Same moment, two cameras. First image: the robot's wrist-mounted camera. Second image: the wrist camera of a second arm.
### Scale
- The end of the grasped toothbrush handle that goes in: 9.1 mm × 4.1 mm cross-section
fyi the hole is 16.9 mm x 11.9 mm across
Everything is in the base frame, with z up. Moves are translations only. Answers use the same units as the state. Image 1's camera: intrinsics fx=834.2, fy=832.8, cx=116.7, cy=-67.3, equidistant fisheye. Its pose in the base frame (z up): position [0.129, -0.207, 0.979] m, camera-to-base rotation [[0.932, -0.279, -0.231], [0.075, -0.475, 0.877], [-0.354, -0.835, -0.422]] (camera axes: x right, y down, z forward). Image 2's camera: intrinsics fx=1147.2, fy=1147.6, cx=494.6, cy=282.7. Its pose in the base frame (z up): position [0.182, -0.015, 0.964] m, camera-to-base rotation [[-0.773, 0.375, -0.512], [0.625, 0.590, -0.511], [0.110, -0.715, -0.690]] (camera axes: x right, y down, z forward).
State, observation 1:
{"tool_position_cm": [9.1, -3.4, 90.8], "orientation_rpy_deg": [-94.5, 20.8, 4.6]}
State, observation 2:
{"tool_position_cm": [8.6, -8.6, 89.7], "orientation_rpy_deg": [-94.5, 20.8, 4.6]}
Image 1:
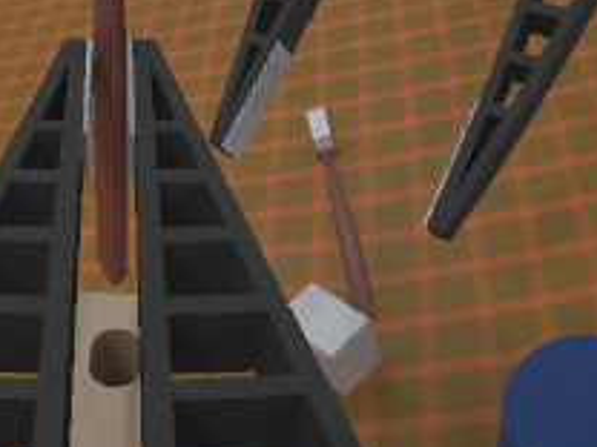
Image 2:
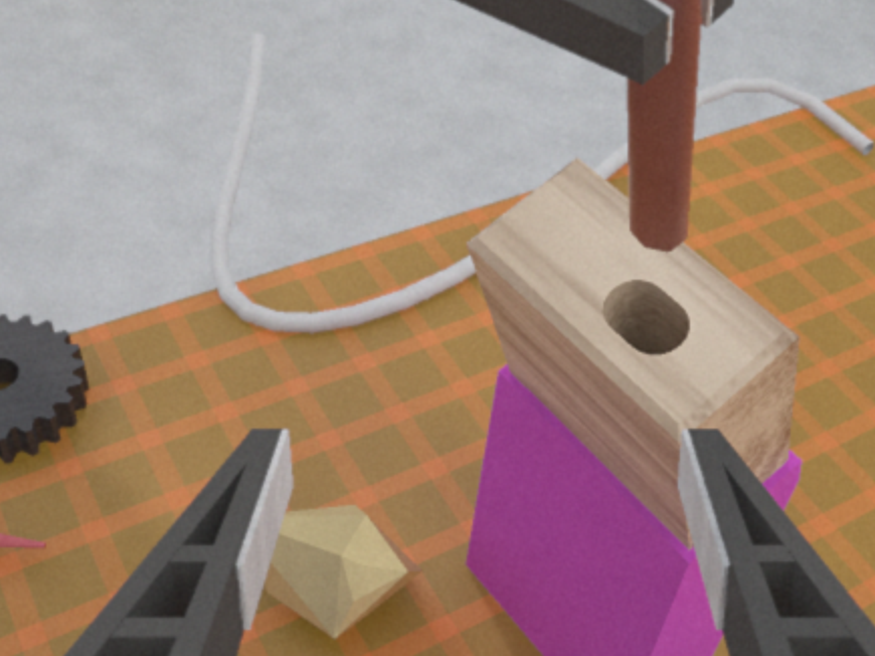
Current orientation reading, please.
[-94.5, 20.8, 4.6]
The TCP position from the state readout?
[8.6, -8.6, 89.7]
